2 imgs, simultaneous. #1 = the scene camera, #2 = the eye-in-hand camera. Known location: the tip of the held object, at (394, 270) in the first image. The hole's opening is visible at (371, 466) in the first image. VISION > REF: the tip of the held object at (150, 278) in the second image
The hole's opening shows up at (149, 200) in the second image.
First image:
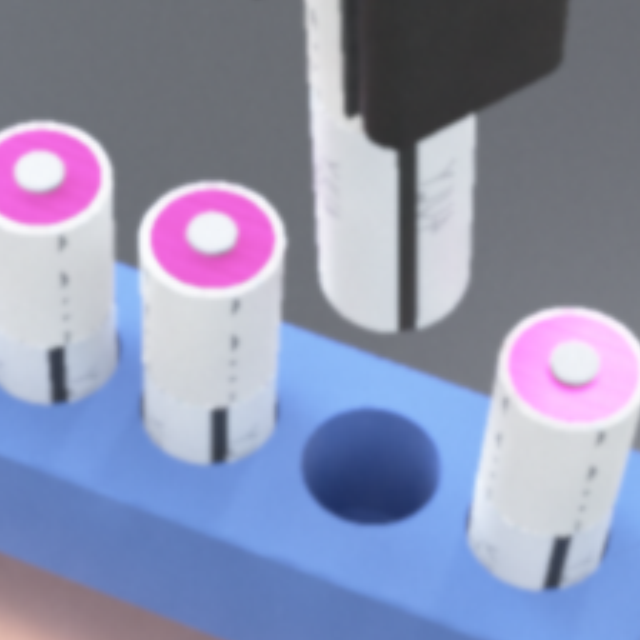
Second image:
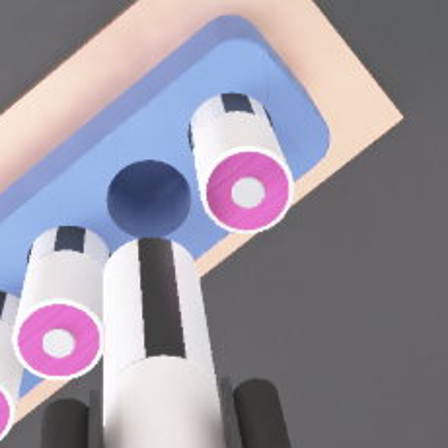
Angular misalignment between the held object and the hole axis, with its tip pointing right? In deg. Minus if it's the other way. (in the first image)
4
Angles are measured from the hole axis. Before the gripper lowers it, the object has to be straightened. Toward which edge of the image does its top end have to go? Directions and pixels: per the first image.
Right
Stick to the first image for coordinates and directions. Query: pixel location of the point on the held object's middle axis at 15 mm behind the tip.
(393, 201)
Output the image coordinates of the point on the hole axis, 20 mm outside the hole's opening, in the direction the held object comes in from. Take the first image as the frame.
(380, 383)
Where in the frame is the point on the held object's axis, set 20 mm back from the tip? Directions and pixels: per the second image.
(155, 335)
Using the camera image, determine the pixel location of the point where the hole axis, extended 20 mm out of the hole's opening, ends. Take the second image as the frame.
(150, 232)
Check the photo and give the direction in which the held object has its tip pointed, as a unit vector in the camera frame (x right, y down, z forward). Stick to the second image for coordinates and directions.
[-0.14, -0.43, 0.89]
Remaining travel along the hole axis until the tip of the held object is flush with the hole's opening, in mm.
44 mm
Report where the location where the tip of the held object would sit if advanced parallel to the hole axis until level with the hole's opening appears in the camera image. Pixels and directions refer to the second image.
(147, 198)
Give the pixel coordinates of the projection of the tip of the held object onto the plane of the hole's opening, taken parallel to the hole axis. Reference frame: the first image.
(372, 463)
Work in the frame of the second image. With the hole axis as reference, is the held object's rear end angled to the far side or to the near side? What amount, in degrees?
far side, 6°
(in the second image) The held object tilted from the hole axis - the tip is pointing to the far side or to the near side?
near side
